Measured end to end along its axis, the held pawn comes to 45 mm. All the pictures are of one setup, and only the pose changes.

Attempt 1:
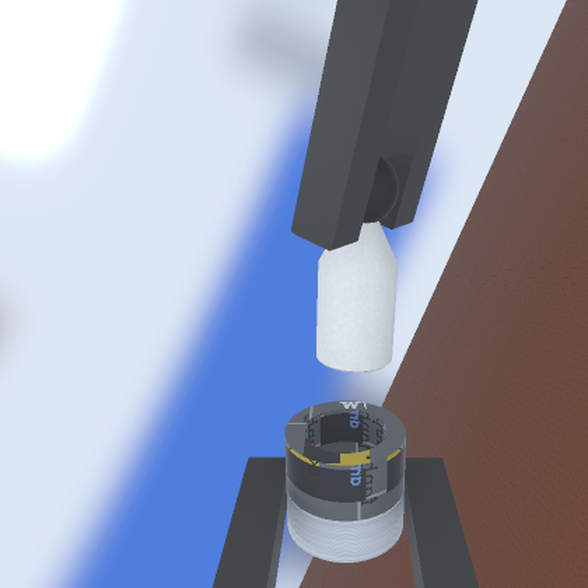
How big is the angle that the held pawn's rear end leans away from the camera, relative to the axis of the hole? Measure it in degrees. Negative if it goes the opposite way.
0
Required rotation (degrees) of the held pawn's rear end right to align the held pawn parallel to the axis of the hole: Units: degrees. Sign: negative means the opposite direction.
-2
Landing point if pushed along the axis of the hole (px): (353, 423)
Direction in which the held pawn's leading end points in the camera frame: [-0.03, 0.96, 0.27]

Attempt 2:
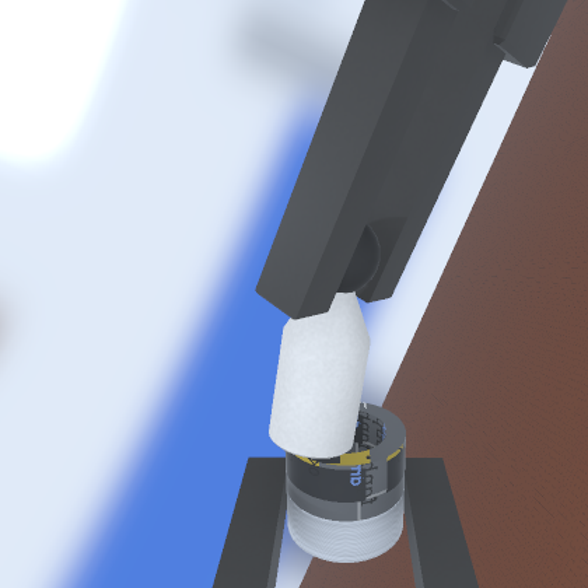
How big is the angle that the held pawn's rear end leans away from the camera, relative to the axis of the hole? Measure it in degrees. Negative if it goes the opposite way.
5
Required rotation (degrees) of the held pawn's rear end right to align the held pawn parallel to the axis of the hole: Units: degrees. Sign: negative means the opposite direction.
-9
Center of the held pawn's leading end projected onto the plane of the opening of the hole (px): (311, 466)
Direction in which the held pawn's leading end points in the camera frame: [-0.15, 0.97, 0.19]

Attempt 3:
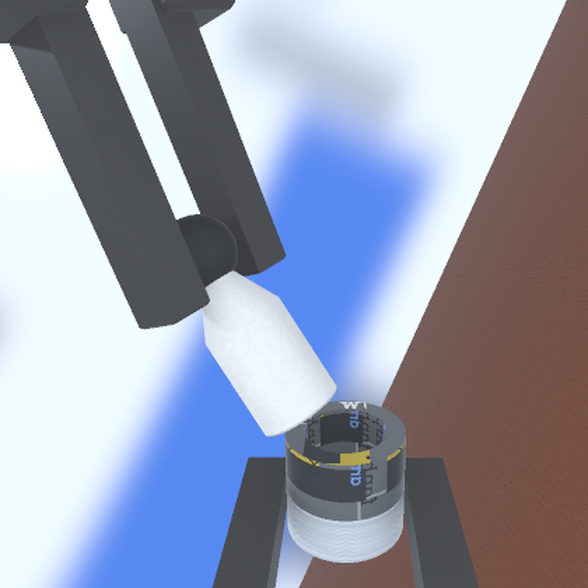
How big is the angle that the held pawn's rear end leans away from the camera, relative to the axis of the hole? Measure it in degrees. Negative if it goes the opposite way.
14
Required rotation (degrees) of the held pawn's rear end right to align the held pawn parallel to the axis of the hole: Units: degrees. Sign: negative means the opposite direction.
32
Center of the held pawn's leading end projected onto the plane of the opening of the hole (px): (303, 462)
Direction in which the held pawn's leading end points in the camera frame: [0.54, 0.84, 0.05]

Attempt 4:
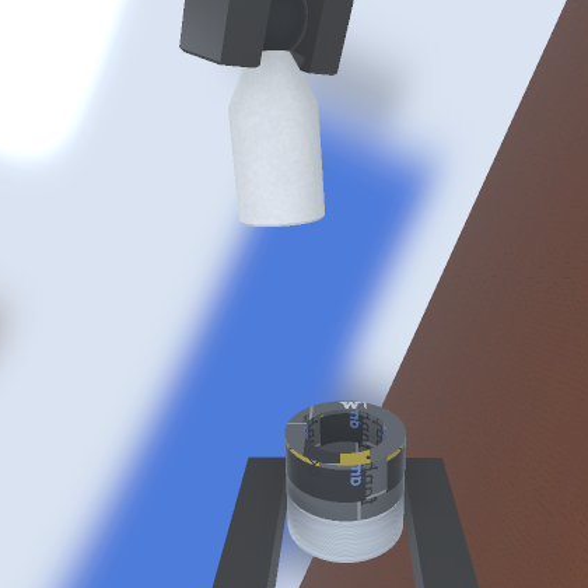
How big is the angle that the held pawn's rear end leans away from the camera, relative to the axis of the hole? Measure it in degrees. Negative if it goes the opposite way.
1
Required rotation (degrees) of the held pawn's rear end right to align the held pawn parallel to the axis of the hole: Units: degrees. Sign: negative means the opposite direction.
3
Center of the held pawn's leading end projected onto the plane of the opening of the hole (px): (289, 435)
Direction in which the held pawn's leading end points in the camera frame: [0.06, 0.96, 0.26]

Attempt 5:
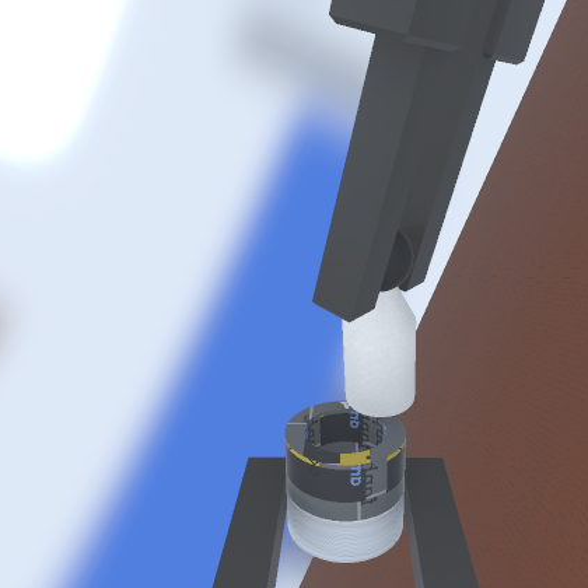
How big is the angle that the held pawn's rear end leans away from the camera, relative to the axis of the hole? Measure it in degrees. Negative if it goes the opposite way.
-10
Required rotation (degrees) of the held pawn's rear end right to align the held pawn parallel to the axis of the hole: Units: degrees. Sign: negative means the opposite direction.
2
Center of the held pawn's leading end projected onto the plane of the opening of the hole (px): (379, 402)
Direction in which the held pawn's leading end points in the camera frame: [0.05, 0.90, 0.44]
